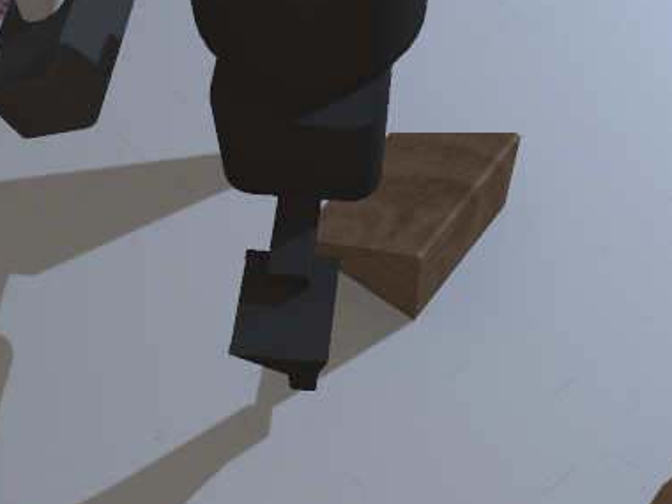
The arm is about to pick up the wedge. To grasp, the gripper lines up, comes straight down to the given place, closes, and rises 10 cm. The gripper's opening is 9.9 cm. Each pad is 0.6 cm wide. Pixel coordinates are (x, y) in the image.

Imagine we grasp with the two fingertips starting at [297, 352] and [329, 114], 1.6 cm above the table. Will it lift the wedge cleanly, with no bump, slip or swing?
No
